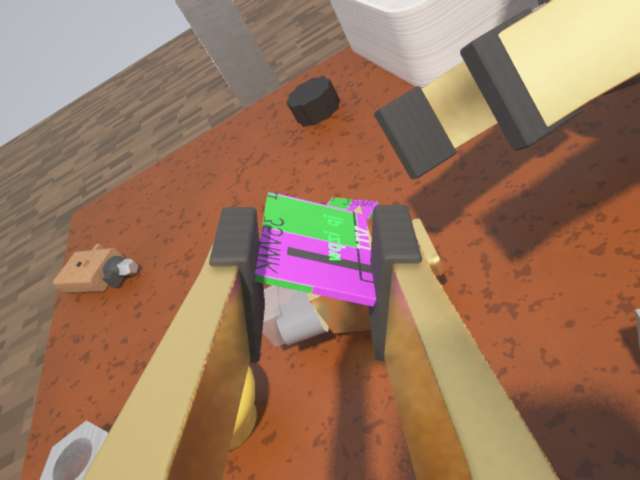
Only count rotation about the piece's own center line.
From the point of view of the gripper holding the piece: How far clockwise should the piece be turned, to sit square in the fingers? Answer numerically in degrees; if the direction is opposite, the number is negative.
-16
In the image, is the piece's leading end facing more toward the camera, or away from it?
away
